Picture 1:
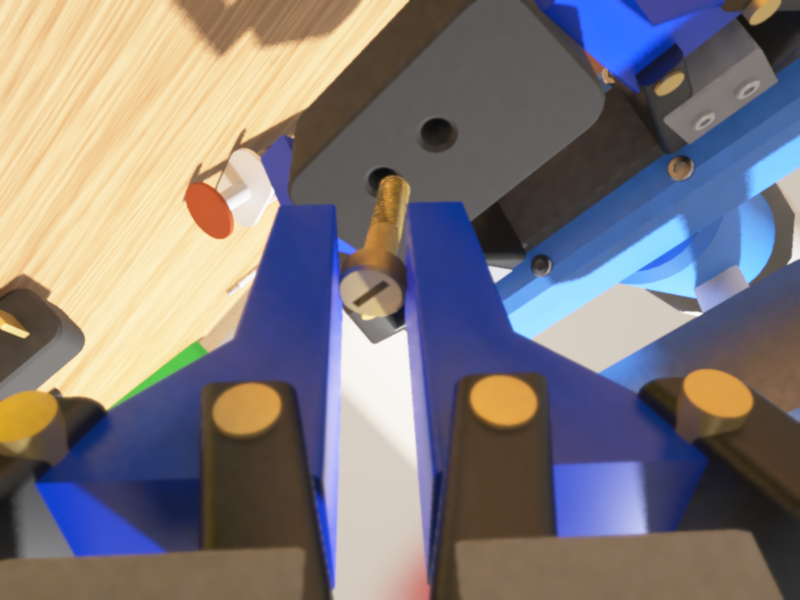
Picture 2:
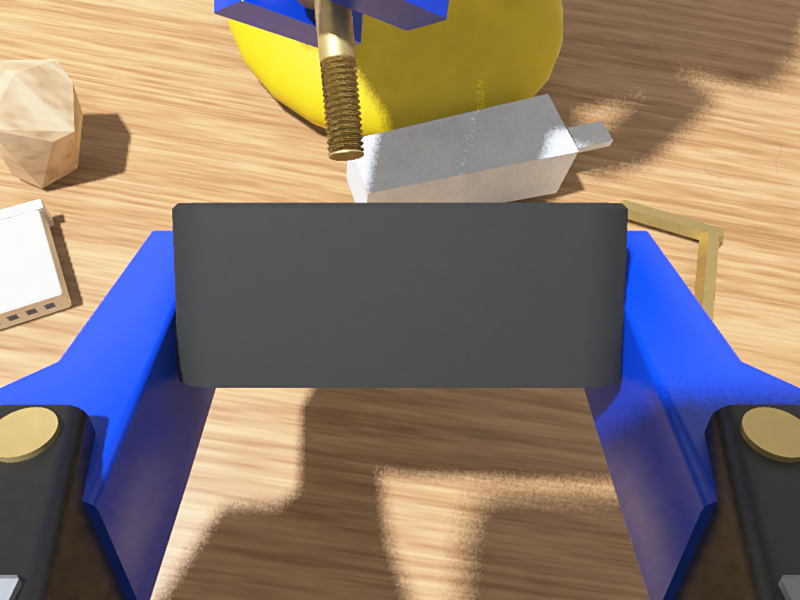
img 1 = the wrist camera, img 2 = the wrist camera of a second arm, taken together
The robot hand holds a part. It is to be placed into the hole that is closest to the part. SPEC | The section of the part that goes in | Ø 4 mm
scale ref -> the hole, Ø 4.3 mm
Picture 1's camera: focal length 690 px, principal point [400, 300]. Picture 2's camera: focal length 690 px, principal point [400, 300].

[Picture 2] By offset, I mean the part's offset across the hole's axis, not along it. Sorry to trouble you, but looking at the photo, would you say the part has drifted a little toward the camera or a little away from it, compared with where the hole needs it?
away
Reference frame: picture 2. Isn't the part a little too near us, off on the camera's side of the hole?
No
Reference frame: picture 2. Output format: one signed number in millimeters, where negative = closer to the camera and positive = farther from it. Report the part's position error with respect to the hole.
1
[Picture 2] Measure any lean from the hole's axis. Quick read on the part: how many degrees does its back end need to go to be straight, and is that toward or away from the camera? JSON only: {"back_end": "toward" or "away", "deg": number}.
{"back_end": "toward", "deg": 8.6}
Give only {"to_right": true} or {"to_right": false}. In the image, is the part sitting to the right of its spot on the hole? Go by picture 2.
{"to_right": true}
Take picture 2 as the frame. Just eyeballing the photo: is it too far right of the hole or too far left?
It's too far right.
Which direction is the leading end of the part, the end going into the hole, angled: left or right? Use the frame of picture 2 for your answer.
right
